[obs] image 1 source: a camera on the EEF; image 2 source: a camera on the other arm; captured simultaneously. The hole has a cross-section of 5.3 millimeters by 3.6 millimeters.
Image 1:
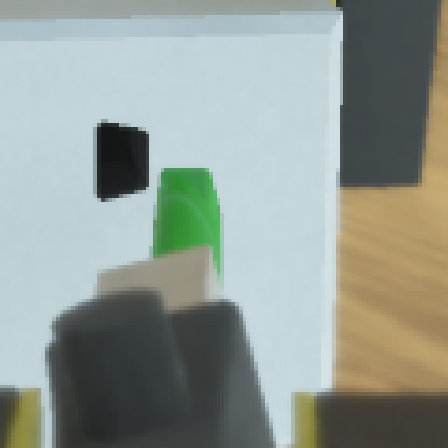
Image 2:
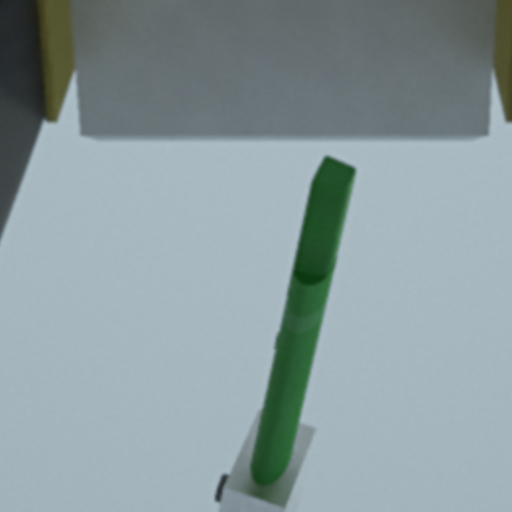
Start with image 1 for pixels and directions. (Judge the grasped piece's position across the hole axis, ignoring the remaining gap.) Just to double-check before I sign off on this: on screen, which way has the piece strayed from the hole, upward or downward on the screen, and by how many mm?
Downward, 0.6 mm
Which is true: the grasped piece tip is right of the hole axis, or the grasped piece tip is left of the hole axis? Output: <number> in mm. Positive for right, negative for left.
3.2
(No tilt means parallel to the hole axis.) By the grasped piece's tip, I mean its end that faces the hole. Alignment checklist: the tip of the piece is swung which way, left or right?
right
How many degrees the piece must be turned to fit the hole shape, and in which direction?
15° clockwise
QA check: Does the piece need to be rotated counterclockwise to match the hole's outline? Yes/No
No
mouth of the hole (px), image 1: [122, 160]
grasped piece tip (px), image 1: [192, 200]
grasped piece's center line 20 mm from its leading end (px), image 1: [185, 293]
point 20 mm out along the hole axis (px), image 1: [171, 243]
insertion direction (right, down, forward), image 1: [-0.17, -0.38, 0.91]
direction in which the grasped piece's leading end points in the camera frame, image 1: [0.02, -0.39, 0.92]
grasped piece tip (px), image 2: [335, 172]
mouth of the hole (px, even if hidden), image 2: [296, 89]
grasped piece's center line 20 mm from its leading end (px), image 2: [293, 359]
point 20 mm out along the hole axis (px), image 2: [298, 290]
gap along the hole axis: 8.3 mm
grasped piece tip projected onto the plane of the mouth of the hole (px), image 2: [335, 86]
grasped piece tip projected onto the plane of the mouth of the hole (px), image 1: [170, 167]
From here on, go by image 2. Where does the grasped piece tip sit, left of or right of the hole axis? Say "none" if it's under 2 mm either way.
right
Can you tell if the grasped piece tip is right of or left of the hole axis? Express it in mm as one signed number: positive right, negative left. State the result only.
3.2
